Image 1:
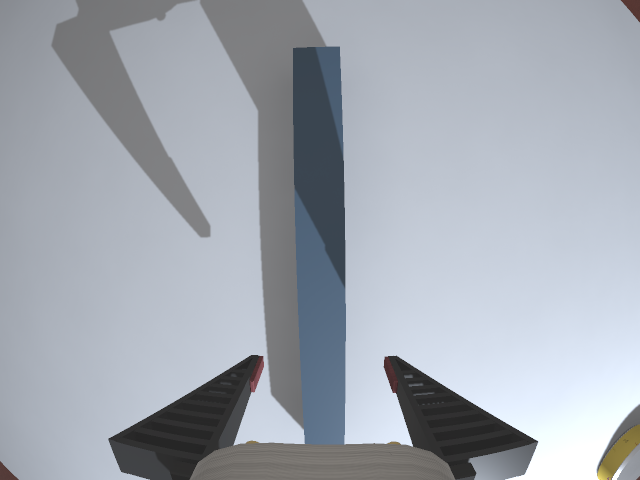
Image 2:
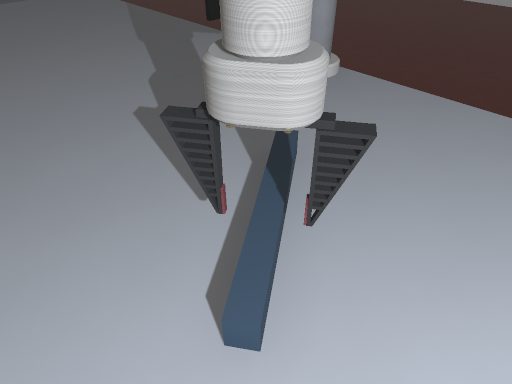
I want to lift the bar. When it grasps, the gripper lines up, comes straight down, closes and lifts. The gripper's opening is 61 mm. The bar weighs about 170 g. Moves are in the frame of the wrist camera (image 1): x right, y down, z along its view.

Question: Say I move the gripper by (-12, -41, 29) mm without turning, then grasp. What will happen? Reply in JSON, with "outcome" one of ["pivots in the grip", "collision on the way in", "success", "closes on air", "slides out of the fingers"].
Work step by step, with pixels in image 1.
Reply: Open fingertips: (249, 275) and (355, 276)
Their height above the table: 10 mm
Way in: clear.
The fingers overlap it by 20 mm from their tips.
Width at the pads: 24 mm
Once gripped, the pads press on it head-on.
Weight: about 170 g
Center of mass: (321, 275), 2 mm horizontally from the middle of where it's gripped
The pads can hold that.
Answer: {"outcome": "success"}
